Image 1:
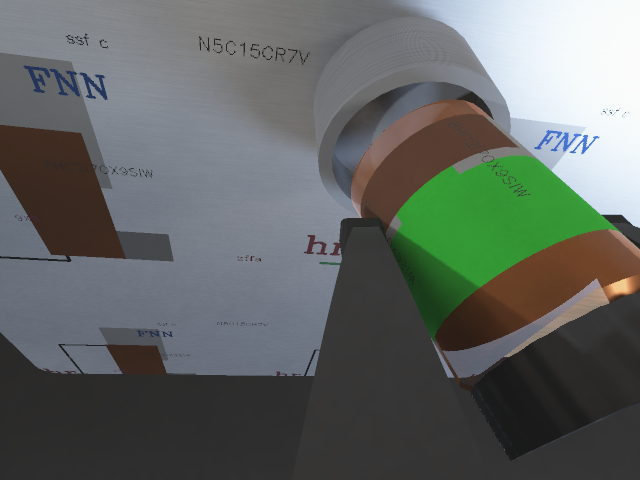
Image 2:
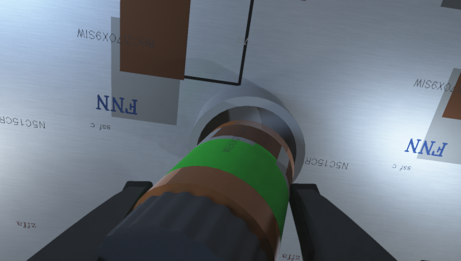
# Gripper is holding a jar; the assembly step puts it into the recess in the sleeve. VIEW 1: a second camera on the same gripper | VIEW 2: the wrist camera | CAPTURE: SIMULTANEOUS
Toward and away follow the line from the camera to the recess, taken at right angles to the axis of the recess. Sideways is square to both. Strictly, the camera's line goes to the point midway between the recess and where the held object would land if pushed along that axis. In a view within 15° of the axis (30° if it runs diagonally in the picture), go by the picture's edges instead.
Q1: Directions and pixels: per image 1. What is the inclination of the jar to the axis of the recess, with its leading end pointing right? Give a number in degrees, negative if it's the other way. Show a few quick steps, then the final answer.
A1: Leading end at (416, 165)
50 mm back along its center line: (544, 323)
If it were straight, that would be at (473, 337)
The difference has a component of 74.9 px right
At about 5.67 px/mm, that's 74.9 / 5.67 = 13.2 mm
Its tail end leans asin(13.2 / 50) = 15° that way, so its leading end points left
Answer: -15
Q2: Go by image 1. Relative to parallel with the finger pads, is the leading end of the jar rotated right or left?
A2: left
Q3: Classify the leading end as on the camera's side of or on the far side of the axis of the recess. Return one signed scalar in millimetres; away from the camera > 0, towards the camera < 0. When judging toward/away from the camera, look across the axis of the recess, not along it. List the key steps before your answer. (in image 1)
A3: Image 1: leading end at (416, 165), recess at (411, 157)
Image 2: leading end at (246, 163), recess at (246, 154)
Let g be the gap along the axis, d the offset away from image 1's camera, and s the offset to the right in image 1
s ≈ 0.6 mm
In image 1 it looks 2.5 mm out along the axis: 0.67 g + 0.75 d = 2.5
In image 2 it looks 3.7 mm out along the axis: 0.41 g - 0.86 d + 0.29 s = 3.7
Solving: g = 5.4 mm, d = -1.5 mm
Answer: -1.5
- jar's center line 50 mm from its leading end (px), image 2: (201, 243)
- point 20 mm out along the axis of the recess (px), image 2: (248, 176)
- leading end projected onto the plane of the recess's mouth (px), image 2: (246, 157)
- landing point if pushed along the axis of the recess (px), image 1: (412, 152)
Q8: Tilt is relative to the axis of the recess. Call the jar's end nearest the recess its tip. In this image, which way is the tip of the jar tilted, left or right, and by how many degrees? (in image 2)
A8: Right, 17 degrees
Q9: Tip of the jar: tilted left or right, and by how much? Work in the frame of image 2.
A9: Right by 17°
